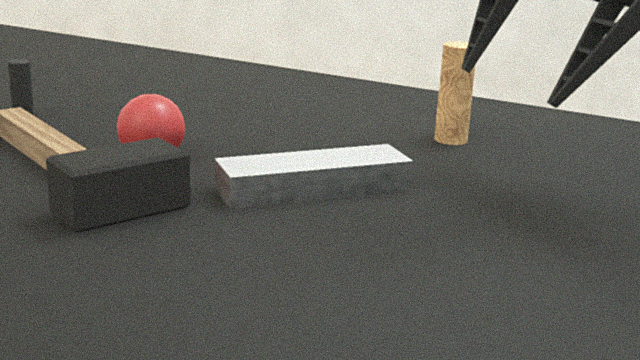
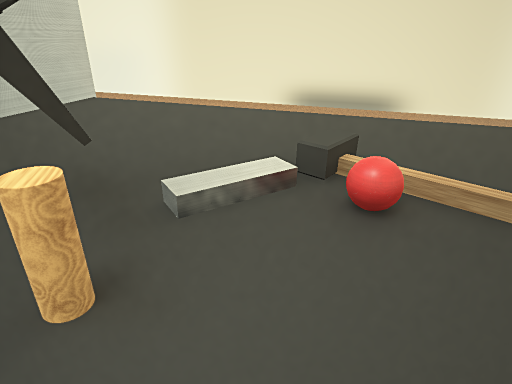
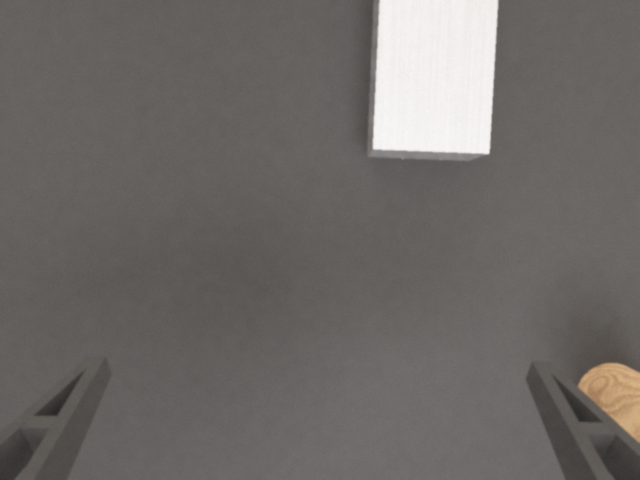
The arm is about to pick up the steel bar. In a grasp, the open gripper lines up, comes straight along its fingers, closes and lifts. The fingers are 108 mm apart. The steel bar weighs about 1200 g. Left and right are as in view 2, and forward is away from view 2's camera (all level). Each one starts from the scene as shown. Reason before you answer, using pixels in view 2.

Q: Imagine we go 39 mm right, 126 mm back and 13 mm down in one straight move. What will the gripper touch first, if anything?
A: Path of the gripper's tip: [76, 126] to [38, 206]
Height above the table: 84 mm to 71 mm
After 57 mm, a finger hits the cylinder at [51, 167].
Answer: The cylinder

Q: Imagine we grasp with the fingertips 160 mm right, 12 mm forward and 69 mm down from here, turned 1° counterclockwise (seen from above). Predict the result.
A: Open fingertips: [226, 176] and [287, 214]
Their height above the table: 15 mm
Way in: a finger hits the steel bar at [217, 169].
Answer: A finger hits the steel bar on the way in.

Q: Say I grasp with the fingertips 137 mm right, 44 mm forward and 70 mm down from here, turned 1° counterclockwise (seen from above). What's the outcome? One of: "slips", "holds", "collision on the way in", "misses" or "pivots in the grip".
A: Open fingertips: [209, 166] and [261, 199]
Their height above the table: 14 mm
Way in: clear.
The fingers overlap it by 13 mm from their tips.
Width at the pads: 43 mm
Once gripped, the pads press on it head-on.
Weight: about 1200 g
Center of mass: [233, 183]
The pads can hold that.
Answer: holds

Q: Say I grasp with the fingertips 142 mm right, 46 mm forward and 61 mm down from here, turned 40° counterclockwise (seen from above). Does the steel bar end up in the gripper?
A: Open fingertips: [193, 167] and [285, 179]
Their height above the table: 23 mm
Way in: clear.
The fingers overlap it by 3 mm from their tips.
They meet a corner or a slope.
That's too steep for friction to hold.
Answer: No

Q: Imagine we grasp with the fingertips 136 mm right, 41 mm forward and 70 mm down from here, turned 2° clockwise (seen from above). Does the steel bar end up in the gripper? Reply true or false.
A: Open fingertips: [210, 166] and [258, 201]
Their height above the table: 15 mm
Way in: clear.
The fingers overlap it by 13 mm from their tips.
Width at the pads: 43 mm
Once gripped, the pads press on it head-on.
Weight: about 1200 g
Center of mass: [233, 183]
The pads can hold that.
Answer: true
